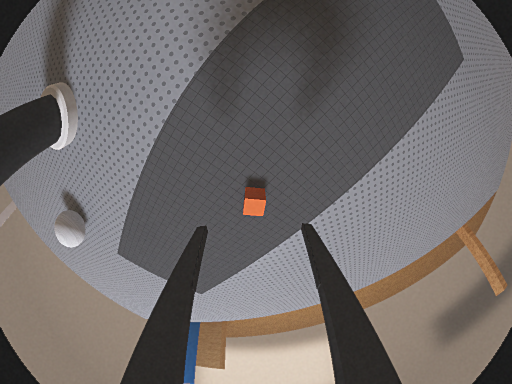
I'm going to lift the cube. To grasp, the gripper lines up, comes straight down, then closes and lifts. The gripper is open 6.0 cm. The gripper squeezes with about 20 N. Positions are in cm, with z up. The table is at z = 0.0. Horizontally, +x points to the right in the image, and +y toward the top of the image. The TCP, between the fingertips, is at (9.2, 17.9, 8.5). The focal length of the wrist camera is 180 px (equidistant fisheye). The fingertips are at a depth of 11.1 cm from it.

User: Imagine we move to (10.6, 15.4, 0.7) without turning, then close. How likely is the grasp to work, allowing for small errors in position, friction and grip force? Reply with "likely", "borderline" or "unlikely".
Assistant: borderline
